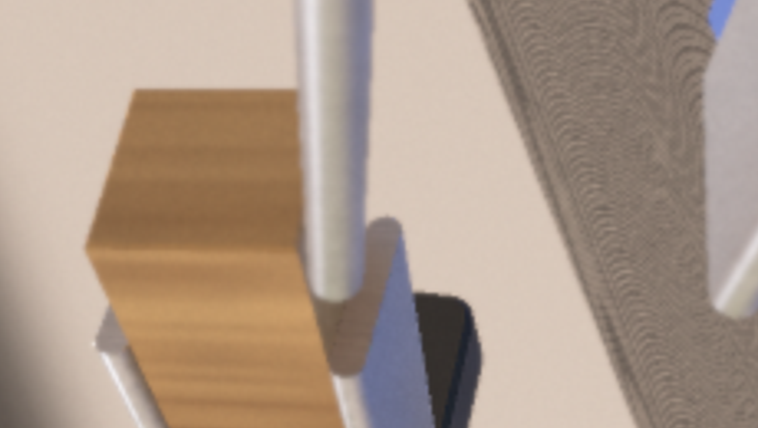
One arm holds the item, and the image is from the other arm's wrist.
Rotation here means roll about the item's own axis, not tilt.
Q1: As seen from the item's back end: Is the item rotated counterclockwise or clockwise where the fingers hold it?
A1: clockwise
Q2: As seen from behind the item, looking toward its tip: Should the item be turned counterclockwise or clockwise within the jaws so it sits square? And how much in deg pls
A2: counterclockwise, 4 deg
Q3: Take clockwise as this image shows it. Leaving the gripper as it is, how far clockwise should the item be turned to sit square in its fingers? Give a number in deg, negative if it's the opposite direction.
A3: 4
